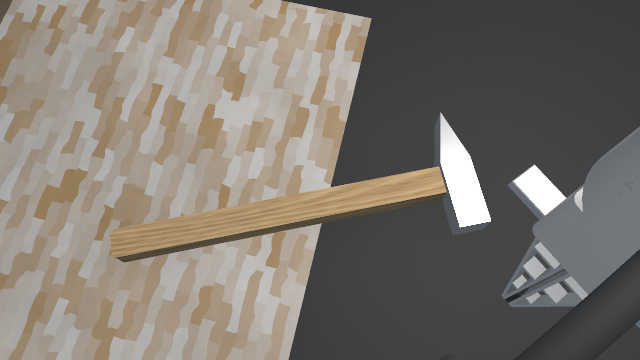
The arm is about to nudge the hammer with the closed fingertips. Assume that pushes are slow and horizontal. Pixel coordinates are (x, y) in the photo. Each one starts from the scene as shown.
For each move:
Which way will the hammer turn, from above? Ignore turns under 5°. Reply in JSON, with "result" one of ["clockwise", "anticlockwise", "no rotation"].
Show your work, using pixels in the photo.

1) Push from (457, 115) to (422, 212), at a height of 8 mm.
Center of mass: (430, 187)
Looking along the push, its line passes 1 mm left of the center of mass.
The fingertip meets that side 40° from head-on, so it slides along it, and the force ends up right of the center of mass.
That turns it counterclockwise.
Answer: {"result": "anticlockwise"}

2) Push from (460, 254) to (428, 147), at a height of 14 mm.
Center of mass: (430, 187)
Looking along the push, its line passes 6 mm right of the center of mass.
Pushing on the right turns it counterclockwise.
Answer: {"result": "anticlockwise"}

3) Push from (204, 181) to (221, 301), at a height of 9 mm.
Center of mass: (430, 187)
Looking along the push, its line passes 162 mm right of the center of mass.
Pushing on the right turns it counterclockwise.
Answer: {"result": "anticlockwise"}

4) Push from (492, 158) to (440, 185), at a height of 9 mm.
Center of mass: (430, 187)
Looking along the push, its line passes 2 mm left of the center of mass.
That leaves almost no lever to turn it.
Answer: {"result": "no rotation"}

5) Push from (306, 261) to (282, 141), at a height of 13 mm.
Center of mass: (430, 187)
Looking along the push, its line passes 100 mm left of the center of mass.
Pushing on the left turns it clockwise.
Answer: {"result": "clockwise"}

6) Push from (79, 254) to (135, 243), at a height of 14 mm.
Center of mass: (430, 187)
Looking along the push, its line passes 1 mm left of the center of mass.
That leaves almost no lever to turn it.
Answer: {"result": "no rotation"}
